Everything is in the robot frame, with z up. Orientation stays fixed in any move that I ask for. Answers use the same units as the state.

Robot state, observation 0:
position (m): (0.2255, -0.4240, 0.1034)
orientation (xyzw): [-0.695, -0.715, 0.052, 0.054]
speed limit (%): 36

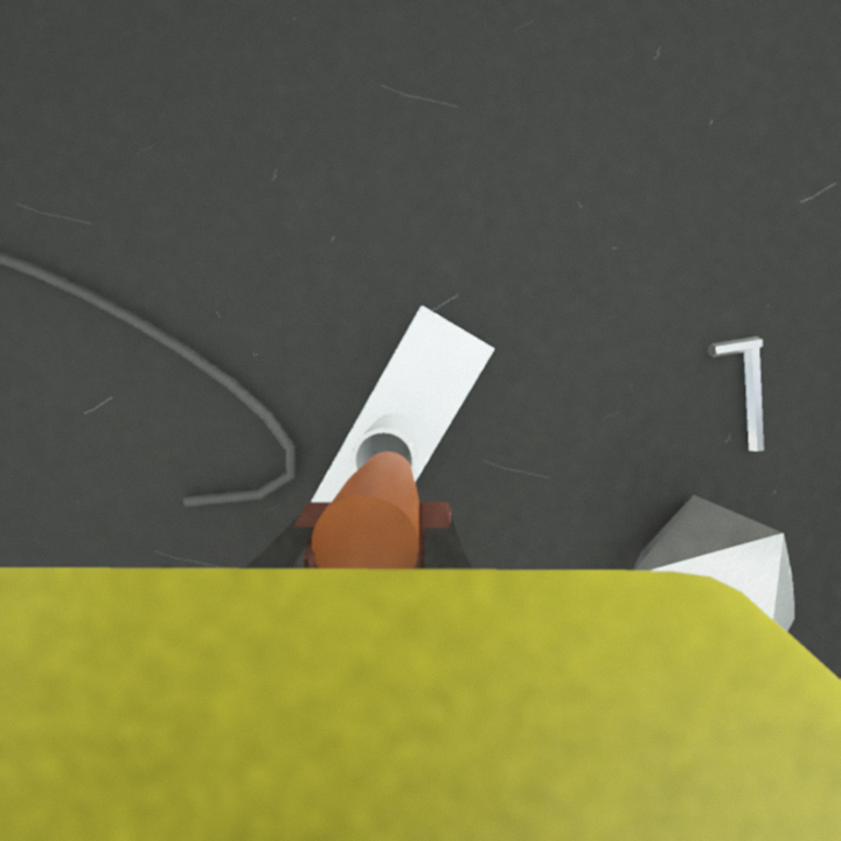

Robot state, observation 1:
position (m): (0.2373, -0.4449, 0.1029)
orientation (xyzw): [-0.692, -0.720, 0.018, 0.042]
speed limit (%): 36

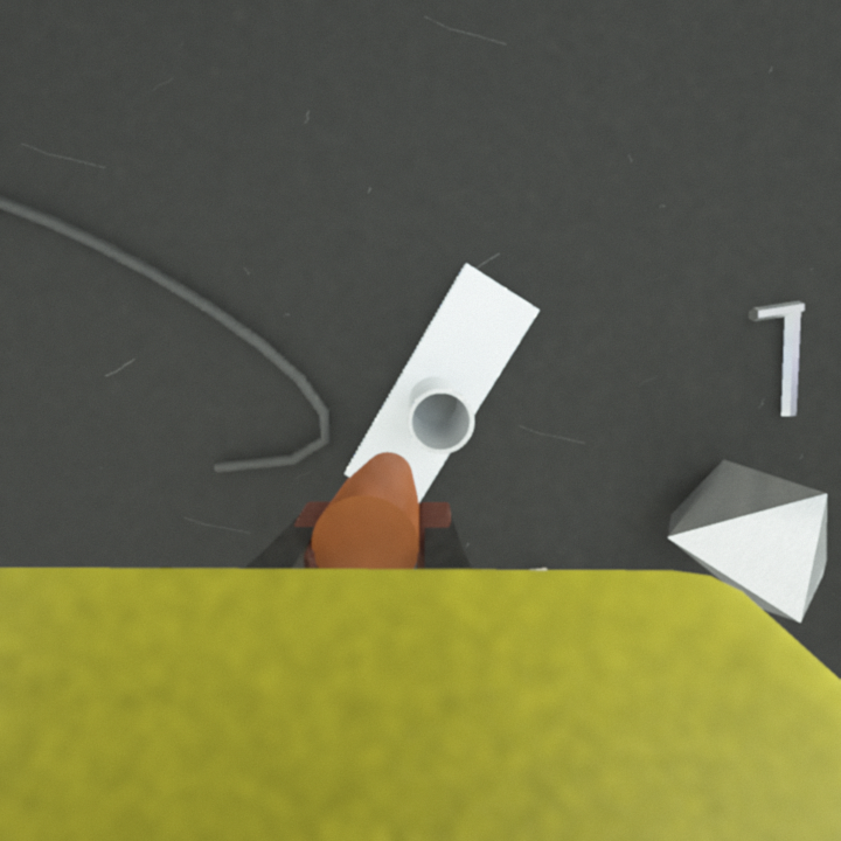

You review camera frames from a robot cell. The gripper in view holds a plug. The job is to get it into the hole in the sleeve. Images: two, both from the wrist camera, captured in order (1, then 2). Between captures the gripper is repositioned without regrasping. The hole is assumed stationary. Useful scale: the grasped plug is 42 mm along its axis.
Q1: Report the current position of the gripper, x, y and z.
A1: (0.2373, -0.4449, 0.1029)
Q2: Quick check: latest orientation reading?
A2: [-0.692, -0.720, 0.018, 0.042]
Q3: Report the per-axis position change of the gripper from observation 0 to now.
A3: (0.0118, -0.0209, -0.0005)
